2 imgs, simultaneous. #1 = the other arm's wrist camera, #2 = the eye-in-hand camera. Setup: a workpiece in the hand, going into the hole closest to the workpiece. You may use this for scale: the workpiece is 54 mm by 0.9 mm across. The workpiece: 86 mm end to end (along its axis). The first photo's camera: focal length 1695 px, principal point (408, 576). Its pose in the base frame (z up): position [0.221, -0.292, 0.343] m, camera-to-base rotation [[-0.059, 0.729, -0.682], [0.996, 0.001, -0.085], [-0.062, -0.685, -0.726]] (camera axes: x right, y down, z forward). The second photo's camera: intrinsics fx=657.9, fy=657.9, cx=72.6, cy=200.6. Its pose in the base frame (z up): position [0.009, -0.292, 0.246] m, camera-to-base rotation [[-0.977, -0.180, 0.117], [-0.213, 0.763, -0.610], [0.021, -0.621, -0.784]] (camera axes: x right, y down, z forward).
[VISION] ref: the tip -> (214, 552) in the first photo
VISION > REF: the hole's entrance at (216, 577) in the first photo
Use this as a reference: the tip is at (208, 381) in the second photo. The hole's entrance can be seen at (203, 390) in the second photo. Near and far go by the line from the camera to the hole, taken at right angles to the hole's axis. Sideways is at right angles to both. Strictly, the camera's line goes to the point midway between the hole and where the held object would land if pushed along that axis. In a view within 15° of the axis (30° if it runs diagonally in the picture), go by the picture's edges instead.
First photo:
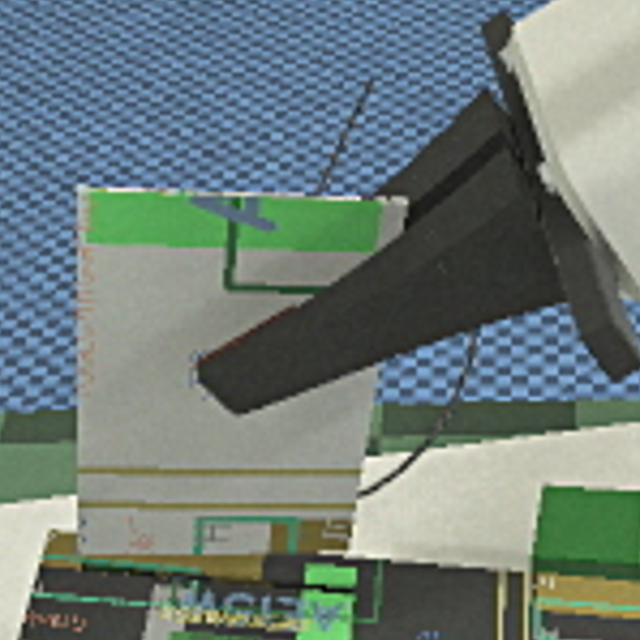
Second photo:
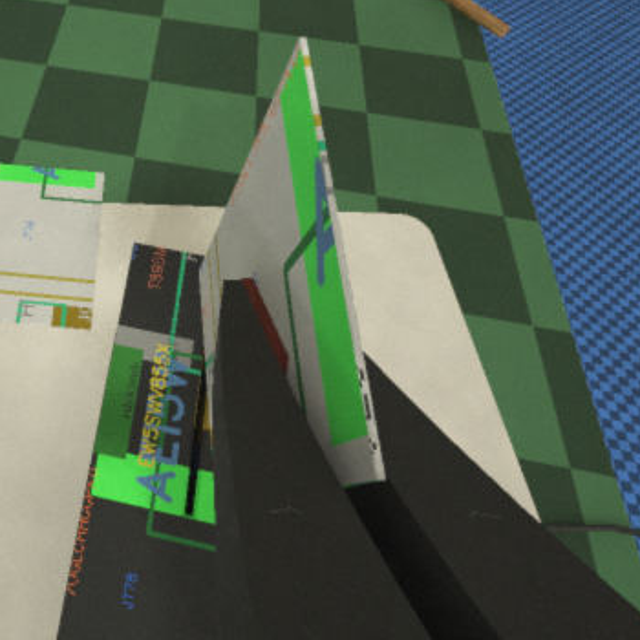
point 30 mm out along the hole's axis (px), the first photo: (214, 470)
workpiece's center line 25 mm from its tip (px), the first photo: (222, 462)
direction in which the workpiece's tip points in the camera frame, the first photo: [-0.14, 0.68, 0.72]
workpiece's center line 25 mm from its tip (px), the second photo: (230, 354)
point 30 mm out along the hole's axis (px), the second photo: (227, 350)
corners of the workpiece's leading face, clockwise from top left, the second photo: (199, 276), (202, 276), (219, 503), (215, 503)
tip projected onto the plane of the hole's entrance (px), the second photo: (203, 389)
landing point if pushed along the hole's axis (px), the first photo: (215, 576)

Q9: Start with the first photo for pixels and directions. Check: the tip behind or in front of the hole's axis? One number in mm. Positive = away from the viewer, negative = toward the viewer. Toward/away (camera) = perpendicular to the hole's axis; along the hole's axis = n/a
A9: 0.0

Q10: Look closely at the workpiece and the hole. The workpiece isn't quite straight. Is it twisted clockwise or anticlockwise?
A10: anticlockwise

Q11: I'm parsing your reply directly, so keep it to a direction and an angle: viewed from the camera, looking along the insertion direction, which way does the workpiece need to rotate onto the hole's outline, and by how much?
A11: clockwise 11°
